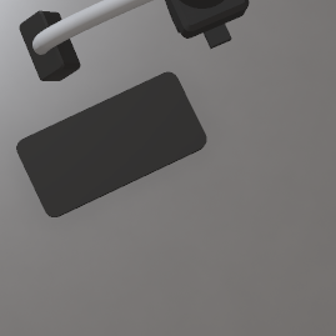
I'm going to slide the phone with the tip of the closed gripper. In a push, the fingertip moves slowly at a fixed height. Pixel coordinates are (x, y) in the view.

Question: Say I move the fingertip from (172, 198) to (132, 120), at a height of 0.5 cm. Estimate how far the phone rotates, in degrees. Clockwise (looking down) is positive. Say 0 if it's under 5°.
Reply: -28
